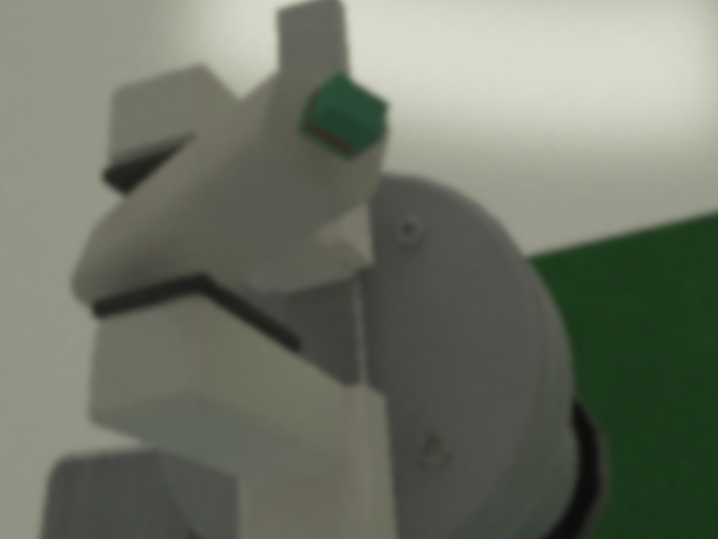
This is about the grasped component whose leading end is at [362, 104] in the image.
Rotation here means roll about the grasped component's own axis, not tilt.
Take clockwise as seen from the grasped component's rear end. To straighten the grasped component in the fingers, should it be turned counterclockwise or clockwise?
clockwise

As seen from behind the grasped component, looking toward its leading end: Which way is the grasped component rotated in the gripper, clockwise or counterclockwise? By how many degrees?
counterclockwise, 17°
